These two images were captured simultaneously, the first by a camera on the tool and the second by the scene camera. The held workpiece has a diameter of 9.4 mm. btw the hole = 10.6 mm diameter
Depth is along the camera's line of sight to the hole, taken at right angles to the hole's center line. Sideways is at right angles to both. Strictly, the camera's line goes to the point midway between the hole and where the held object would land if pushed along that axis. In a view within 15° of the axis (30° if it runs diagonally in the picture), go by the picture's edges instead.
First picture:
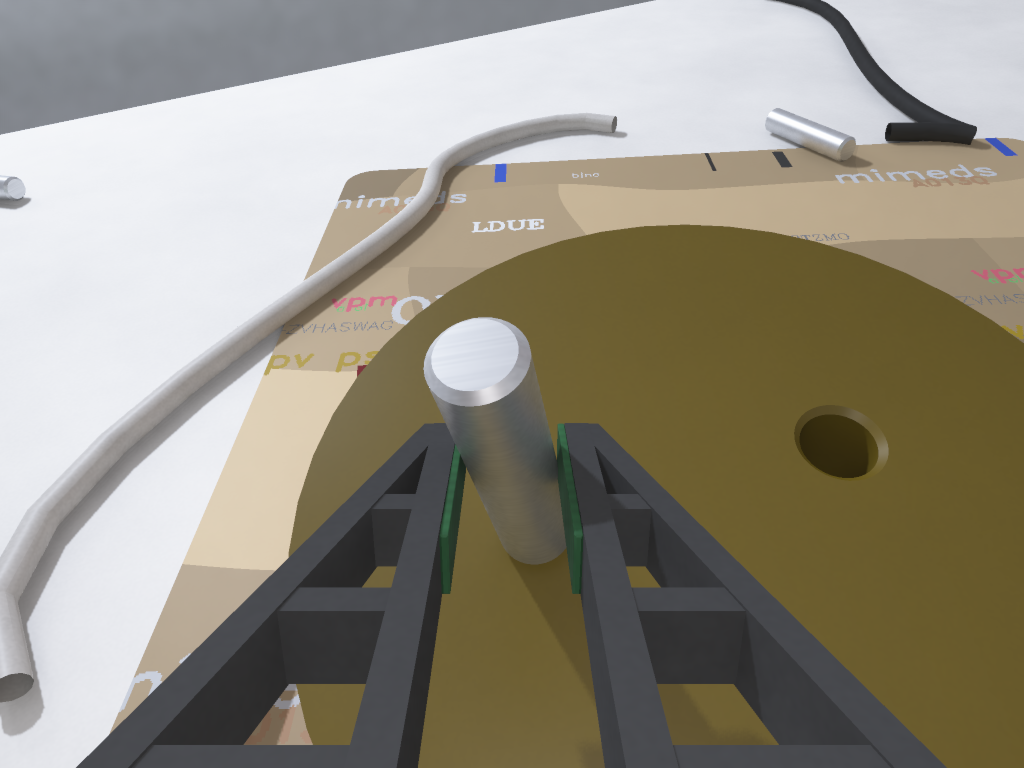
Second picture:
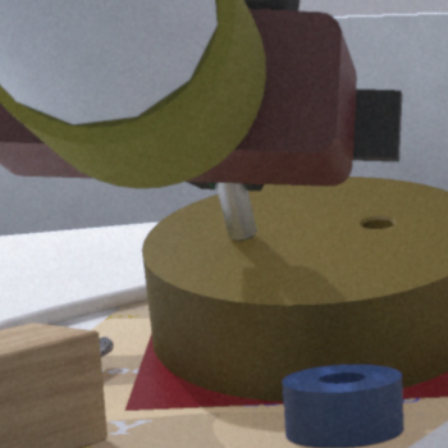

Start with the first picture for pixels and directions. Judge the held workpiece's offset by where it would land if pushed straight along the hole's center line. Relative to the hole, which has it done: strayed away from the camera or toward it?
toward
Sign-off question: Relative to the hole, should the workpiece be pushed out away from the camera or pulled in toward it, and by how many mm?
Out away from the camera, 28.7 mm
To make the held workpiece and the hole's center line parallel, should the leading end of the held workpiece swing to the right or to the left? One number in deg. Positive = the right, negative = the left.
-5
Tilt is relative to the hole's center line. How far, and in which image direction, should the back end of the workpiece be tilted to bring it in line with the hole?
5° to the right
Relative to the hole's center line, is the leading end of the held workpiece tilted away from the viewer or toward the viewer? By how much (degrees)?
Away, 6°
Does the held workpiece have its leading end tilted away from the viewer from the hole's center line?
Yes
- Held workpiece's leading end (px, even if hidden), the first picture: [536, 531]
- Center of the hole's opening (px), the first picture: [840, 441]
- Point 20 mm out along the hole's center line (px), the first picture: [895, 348]
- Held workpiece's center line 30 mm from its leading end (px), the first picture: [494, 410]
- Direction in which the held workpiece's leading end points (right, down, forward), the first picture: [0.16, 0.54, 0.83]
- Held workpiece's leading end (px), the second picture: [243, 236]
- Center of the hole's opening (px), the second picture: [377, 222]
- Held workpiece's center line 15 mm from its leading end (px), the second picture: [233, 194]
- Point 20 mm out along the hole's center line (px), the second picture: [374, 165]
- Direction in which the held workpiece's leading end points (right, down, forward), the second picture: [0.13, 0.88, 0.46]
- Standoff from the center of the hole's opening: 0.7 mm
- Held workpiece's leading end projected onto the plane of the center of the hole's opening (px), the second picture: [243, 238]
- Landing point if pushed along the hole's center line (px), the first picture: [536, 534]
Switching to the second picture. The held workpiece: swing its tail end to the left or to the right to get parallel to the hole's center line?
Right
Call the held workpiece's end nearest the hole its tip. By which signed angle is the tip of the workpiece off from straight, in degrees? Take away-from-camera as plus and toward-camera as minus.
+2°
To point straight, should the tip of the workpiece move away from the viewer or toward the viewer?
toward
